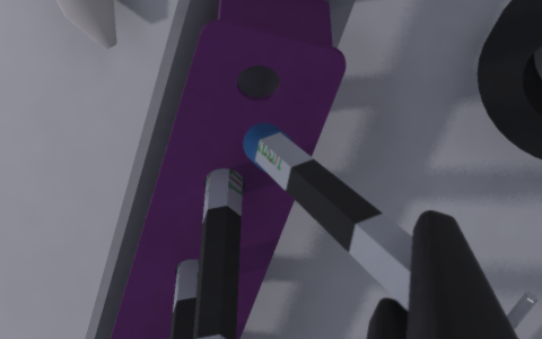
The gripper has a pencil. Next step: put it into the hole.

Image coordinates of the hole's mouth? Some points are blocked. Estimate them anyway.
(258, 83)
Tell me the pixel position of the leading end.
(262, 142)
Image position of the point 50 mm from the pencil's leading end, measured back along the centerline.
(328, 199)
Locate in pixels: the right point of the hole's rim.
(280, 83)
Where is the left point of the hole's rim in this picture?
(236, 83)
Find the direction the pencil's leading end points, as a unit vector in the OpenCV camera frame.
[-0.29, -0.16, 0.95]
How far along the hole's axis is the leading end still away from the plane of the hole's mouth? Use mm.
9.8 mm
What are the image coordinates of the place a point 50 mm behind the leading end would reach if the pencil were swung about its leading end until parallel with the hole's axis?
(259, 312)
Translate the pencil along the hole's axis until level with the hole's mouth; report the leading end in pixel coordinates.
(263, 115)
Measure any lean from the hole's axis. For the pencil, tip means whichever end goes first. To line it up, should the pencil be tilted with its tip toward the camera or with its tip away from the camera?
Tilt it 26° with its tip toward the camera.
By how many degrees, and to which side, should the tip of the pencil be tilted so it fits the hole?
13° to the right
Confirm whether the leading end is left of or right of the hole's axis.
right
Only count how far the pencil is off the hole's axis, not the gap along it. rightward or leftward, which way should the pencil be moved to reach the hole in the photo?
leftward
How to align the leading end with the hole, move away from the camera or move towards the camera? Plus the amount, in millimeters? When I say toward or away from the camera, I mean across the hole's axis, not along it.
towards, 8.8 mm
